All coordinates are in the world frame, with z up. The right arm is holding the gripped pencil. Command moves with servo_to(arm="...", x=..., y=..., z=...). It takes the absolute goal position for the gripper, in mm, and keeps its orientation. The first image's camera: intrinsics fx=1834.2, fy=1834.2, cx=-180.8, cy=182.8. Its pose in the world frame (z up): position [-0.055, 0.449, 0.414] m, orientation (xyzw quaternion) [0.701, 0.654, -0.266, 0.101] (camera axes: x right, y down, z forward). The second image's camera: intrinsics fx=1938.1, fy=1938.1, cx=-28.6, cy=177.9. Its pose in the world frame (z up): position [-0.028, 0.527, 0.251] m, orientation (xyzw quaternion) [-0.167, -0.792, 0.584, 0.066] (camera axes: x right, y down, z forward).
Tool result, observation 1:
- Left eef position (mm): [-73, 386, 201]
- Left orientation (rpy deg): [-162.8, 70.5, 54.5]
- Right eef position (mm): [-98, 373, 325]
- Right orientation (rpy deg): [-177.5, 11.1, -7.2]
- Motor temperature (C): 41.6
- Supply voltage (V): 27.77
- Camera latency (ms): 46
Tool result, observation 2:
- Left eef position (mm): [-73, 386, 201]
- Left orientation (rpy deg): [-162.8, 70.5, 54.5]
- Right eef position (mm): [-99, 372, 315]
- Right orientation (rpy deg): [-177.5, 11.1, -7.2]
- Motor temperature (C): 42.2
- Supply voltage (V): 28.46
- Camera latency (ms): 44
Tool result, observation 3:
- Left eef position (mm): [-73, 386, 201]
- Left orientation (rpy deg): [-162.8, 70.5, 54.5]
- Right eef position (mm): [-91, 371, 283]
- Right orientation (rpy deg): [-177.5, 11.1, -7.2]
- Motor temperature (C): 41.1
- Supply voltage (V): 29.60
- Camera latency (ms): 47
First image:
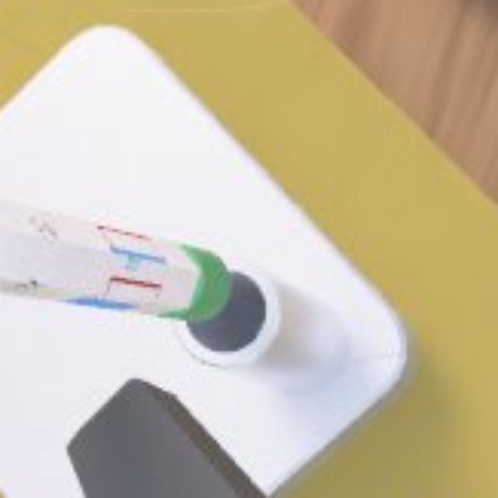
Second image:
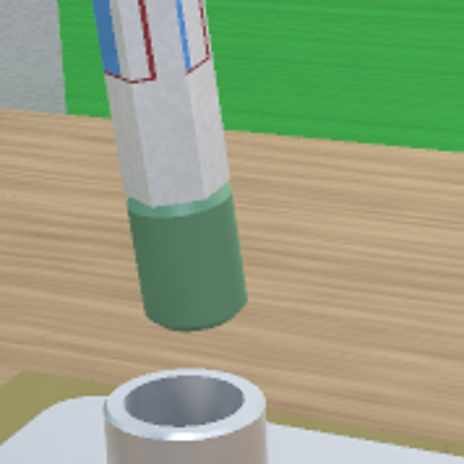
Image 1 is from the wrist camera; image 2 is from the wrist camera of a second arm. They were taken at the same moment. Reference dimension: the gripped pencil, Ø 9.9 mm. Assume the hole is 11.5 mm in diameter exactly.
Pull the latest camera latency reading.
47 ms
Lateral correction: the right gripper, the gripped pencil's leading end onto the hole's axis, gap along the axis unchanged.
servo_to(arm="right", x=-89, y=372, z=283)
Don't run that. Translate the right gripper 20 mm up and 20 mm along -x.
servo_to(arm="right", x=-111, y=371, z=303)
